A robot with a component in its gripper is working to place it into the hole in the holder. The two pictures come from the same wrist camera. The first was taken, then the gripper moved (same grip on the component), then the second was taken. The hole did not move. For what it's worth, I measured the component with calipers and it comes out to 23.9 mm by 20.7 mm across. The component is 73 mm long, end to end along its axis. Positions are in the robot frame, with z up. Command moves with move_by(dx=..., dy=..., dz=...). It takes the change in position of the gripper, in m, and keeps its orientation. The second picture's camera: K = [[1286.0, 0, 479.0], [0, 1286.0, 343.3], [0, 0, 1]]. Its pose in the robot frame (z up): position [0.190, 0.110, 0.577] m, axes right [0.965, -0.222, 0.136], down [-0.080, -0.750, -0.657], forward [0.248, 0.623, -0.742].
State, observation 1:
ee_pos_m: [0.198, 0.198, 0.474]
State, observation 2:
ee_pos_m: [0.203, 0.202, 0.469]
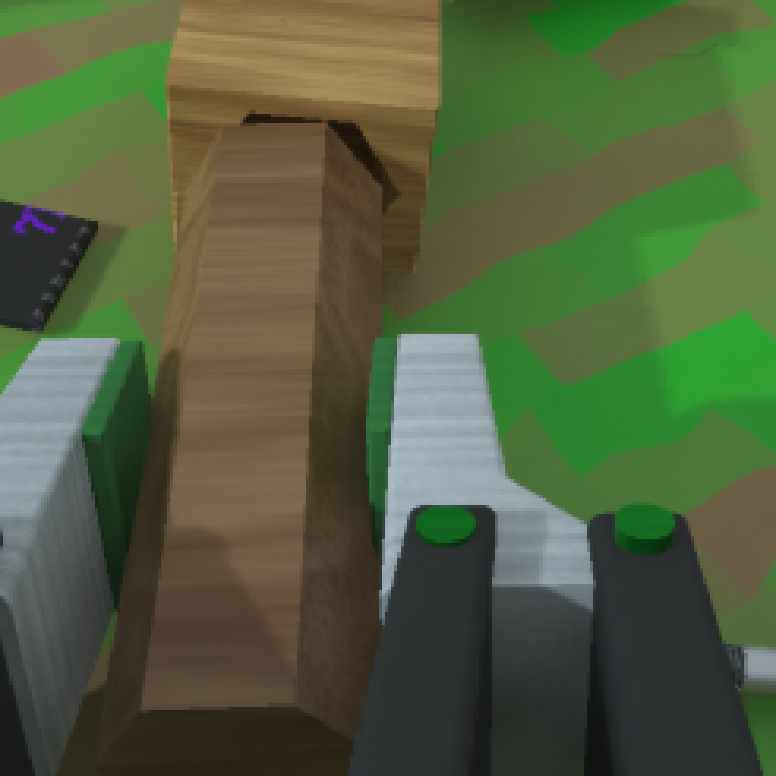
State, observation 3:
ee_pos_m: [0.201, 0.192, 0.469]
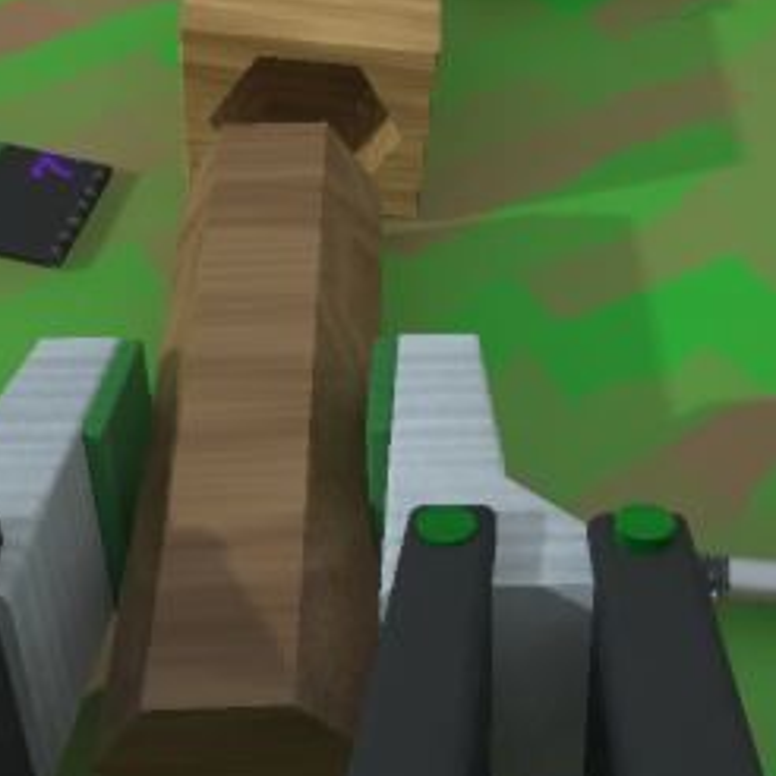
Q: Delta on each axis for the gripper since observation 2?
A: [-0.002, -0.010, 0.000]
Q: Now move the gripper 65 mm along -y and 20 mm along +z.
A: move_by(dx=0.000, dy=-0.065, dz=0.020)
